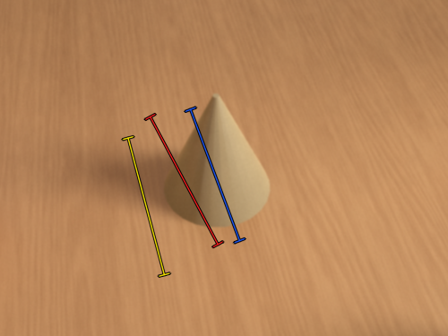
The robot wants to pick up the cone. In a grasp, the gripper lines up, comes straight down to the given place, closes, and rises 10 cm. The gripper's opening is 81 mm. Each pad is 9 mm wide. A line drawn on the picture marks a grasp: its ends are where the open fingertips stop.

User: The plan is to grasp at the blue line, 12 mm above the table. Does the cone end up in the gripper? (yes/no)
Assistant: yes
